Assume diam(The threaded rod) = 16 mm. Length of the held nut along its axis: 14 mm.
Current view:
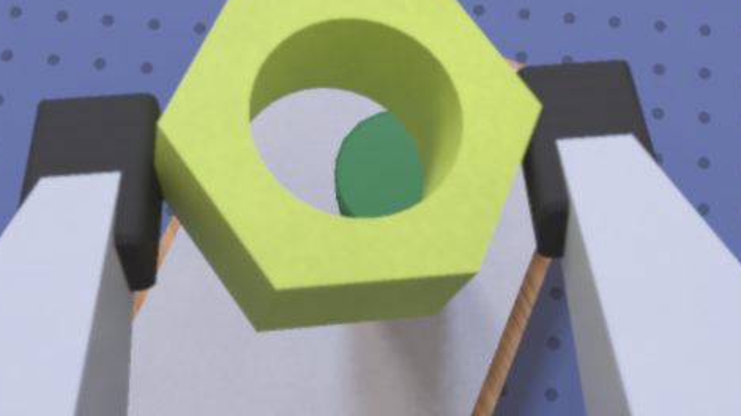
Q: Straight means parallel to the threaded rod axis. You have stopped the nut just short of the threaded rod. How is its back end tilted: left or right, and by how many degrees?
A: Right, 11°
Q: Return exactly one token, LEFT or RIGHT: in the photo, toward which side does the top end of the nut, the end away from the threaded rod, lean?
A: RIGHT
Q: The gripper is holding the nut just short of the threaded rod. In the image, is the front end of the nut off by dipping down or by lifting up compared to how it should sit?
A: down
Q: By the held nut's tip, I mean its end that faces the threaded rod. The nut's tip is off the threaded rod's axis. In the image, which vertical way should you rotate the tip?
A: Up
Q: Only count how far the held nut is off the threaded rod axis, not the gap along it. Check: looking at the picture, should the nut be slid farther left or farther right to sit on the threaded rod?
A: Farther right
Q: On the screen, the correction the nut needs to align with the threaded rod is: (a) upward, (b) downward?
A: (a) upward
